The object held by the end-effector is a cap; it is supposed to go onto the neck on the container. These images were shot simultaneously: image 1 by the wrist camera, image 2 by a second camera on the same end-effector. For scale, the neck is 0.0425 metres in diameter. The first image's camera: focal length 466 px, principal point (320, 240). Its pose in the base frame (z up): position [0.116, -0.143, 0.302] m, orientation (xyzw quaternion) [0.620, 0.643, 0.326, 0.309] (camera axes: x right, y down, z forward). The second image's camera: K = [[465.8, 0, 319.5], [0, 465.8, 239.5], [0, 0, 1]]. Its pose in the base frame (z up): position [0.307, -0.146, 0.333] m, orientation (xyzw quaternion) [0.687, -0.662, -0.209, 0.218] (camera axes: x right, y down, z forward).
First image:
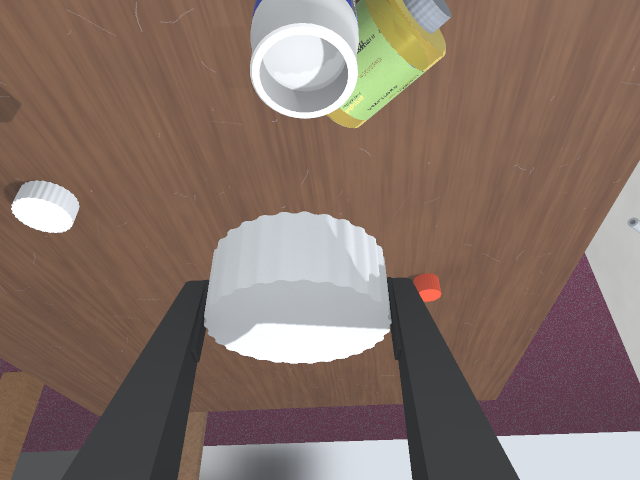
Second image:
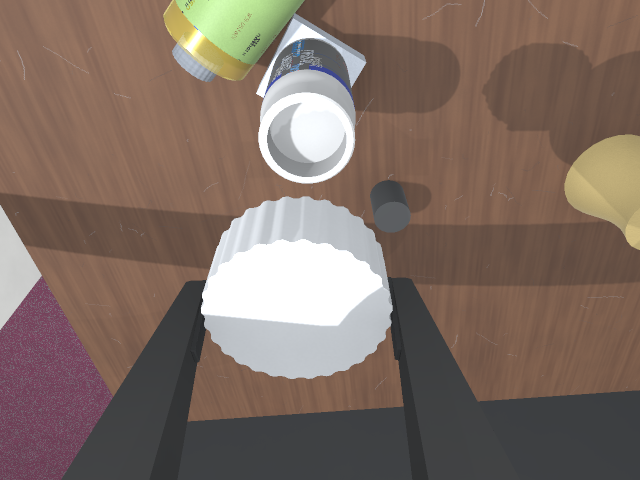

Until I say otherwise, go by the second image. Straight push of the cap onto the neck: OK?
Yes. It's lined up and straight, so slide it straight on.
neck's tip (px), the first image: (303, 76)
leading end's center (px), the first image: (299, 265)
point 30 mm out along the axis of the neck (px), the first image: (302, 126)
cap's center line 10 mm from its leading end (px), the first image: (298, 297)
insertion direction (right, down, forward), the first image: [-0.01, -0.80, 0.60]
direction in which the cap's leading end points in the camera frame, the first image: [-0.01, -0.80, 0.59]
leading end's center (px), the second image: (299, 269)
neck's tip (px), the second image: (306, 141)
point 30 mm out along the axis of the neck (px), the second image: (305, 172)
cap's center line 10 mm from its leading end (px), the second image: (298, 293)
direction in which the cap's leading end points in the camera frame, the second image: [0.00, -0.57, 0.82]
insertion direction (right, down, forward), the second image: [0.00, -0.58, 0.82]
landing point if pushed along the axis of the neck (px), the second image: (306, 141)
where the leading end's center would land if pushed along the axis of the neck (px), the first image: (303, 76)
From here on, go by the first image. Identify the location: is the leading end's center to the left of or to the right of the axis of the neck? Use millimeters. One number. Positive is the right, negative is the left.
0
